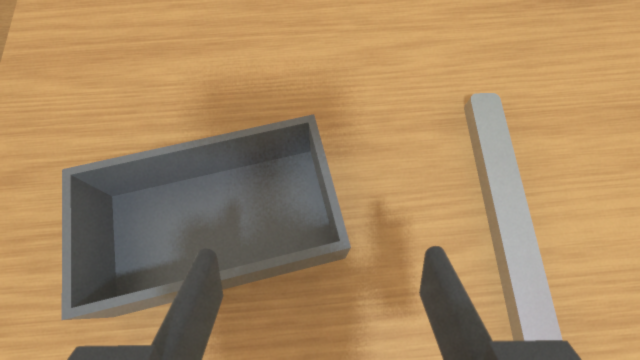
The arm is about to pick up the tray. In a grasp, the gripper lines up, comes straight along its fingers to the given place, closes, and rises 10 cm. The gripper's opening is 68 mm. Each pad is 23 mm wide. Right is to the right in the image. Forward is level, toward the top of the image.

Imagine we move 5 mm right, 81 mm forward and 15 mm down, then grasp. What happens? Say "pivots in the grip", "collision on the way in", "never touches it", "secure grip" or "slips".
never touches it

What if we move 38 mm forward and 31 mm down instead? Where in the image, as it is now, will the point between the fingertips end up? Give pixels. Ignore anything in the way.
(321, 193)

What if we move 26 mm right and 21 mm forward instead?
(392, 211)

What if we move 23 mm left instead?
(252, 271)

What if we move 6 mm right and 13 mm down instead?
(336, 275)
